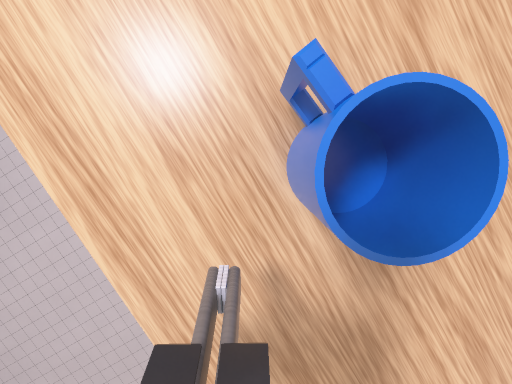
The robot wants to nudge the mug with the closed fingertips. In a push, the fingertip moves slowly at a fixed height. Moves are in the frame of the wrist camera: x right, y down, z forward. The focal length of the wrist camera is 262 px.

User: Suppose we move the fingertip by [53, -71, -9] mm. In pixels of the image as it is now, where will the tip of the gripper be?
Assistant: [339, 126]

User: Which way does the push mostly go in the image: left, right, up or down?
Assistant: up

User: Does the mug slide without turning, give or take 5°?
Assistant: No
